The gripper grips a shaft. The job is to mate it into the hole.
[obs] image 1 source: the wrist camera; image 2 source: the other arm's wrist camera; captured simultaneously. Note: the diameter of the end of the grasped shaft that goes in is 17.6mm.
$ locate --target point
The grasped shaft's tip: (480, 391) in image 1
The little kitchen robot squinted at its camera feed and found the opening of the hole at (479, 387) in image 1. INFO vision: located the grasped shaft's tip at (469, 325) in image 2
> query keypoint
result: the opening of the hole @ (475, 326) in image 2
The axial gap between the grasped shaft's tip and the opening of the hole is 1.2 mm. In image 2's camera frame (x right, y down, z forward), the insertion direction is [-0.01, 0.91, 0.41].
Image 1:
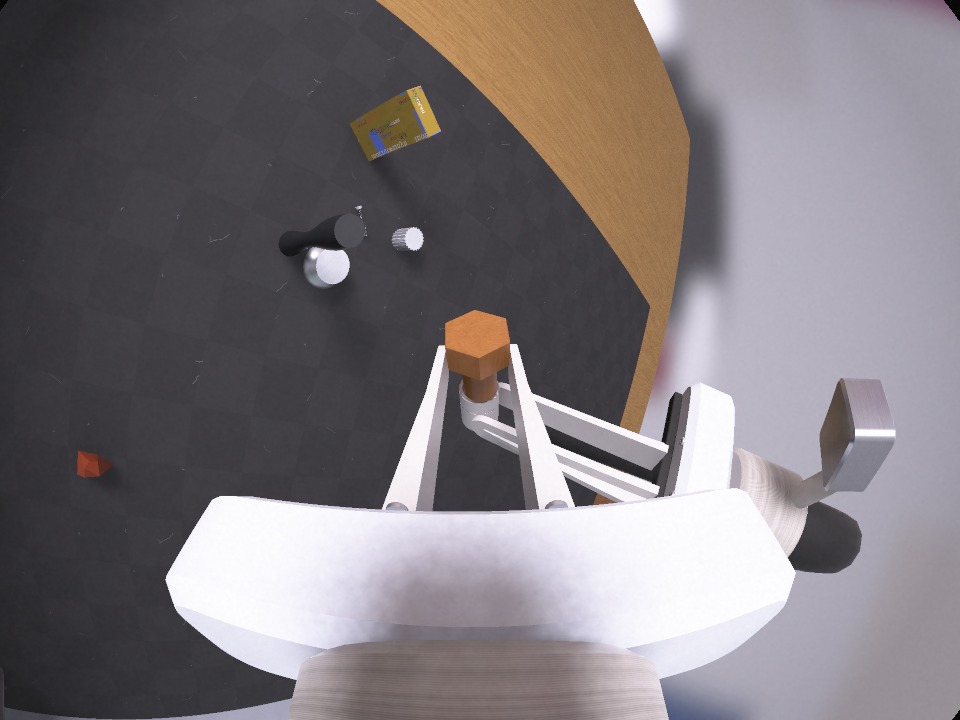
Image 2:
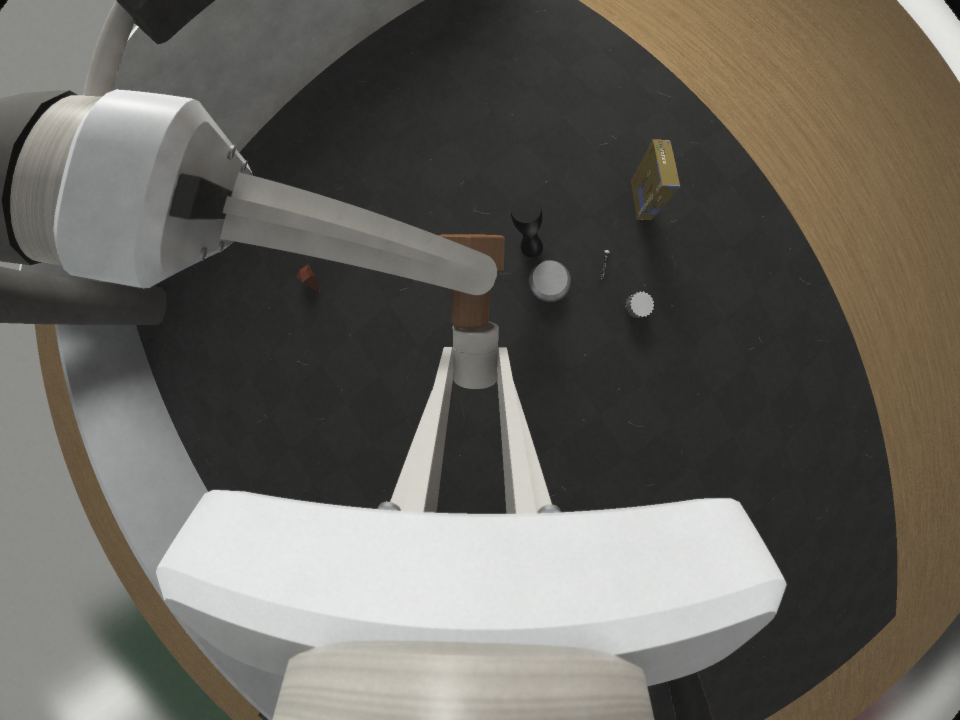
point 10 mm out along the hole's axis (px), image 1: (478, 375)
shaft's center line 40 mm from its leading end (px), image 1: (476, 335)
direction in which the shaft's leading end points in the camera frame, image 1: [0.06, 0.69, 0.72]
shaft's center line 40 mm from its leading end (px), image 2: (471, 240)
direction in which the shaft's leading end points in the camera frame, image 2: [-0.02, 0.93, 0.37]
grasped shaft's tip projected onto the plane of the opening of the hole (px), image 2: (469, 327)
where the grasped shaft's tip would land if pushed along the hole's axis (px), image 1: (480, 392)

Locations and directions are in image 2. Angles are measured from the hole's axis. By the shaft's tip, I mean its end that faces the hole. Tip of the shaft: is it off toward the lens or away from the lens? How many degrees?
Toward the lens, 2°

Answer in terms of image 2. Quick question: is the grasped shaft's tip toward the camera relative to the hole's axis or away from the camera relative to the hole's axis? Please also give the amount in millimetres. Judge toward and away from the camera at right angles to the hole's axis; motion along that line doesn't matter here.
toward, 2.5 mm

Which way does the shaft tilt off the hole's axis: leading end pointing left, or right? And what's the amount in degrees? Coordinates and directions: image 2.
left, 1 degree

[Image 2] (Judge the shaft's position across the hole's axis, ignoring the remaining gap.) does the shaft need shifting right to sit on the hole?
yes

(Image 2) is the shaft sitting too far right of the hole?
no

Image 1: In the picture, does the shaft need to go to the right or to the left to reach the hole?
It needs to go to the left.

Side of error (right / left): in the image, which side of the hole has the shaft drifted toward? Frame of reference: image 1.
Right
